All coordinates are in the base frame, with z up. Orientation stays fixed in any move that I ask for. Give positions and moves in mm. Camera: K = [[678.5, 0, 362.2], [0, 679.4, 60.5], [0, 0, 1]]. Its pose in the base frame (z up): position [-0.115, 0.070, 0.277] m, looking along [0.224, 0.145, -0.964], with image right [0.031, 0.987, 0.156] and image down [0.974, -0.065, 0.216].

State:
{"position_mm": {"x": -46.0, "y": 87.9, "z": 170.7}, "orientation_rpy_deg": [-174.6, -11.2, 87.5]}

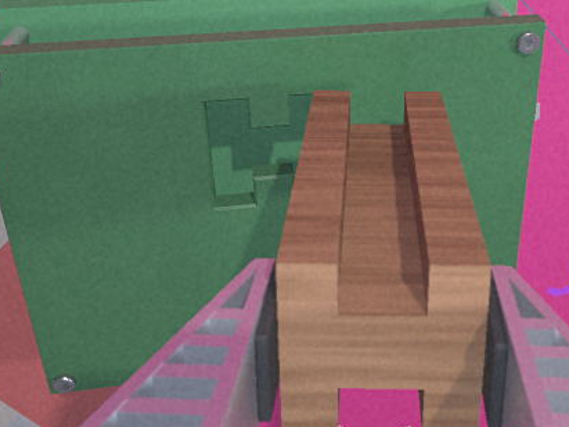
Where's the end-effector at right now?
{"x": -46.0, "y": 87.9, "z": 170.7}

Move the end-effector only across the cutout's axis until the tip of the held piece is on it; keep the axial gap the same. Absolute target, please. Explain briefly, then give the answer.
Now at {"x": -46.0, "y": 87.9, "z": 170.7}
Move by {"x": 7.9, "y": -27.7, "z": -1.7}
x: -46.0 + 7.9 = -38.1
y: 87.9 - 27.7 = 60.2
z: 170.7 - 1.7 = 169.0
Answer: {"x": -38.1, "y": 60.2, "z": 169.0}

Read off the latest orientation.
[-174.6, -11.2, 87.5]
